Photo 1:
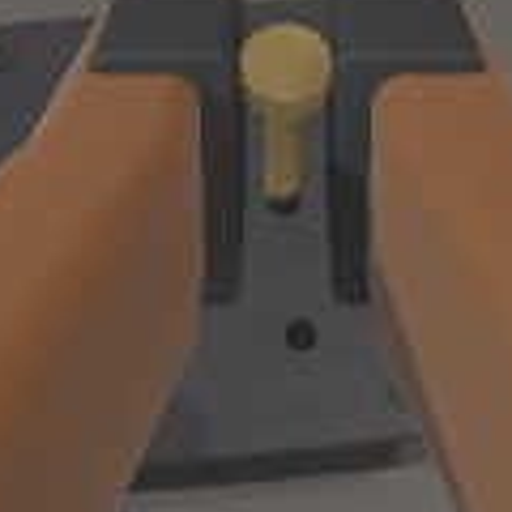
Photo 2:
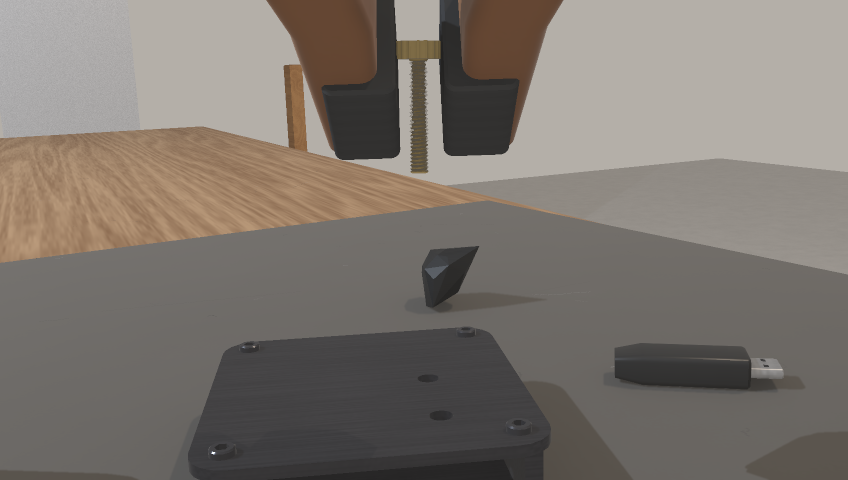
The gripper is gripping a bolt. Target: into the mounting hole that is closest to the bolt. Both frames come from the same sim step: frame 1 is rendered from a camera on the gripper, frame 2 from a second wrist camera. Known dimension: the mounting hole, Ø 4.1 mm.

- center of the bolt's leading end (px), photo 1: (279,185)
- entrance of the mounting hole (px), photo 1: (300,334)
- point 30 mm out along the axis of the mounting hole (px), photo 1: (303,227)
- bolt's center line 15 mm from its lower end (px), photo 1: (284,98)
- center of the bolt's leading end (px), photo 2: (419,172)
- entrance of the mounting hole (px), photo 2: (441,415)
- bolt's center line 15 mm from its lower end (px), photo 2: (418,76)
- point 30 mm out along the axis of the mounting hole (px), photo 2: (435,243)
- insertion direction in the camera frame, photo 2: [0.03, 0.98, 0.20]
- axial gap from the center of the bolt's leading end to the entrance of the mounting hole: 41.8 mm
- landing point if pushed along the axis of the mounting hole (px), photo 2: (427,419)
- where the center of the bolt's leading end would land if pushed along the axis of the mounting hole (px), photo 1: (281,345)
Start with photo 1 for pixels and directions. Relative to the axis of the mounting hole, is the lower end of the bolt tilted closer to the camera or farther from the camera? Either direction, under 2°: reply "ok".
ok
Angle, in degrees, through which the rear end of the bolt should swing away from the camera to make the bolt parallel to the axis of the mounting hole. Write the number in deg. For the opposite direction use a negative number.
0
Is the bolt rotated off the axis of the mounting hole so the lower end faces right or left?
left
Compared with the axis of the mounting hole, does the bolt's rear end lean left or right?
right
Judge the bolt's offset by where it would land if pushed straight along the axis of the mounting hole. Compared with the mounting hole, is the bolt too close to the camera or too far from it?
Too close
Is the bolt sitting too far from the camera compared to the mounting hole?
No
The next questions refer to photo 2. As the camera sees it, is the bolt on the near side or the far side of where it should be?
the near side
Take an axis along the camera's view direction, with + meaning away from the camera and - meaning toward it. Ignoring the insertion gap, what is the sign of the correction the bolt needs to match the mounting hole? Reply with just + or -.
+
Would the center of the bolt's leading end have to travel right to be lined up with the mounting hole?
yes
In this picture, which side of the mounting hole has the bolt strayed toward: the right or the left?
It has strayed toward the left.
